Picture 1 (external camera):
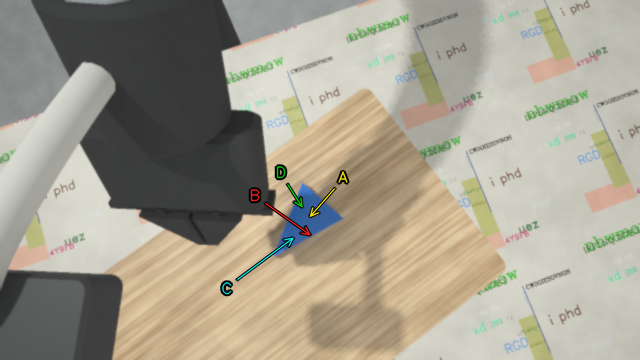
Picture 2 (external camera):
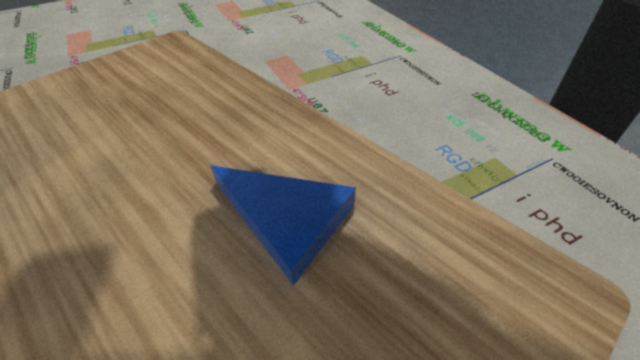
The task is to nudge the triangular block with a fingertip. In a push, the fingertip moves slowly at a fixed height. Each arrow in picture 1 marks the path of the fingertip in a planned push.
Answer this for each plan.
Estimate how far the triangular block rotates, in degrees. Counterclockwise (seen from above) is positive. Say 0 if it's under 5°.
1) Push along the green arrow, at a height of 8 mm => -22
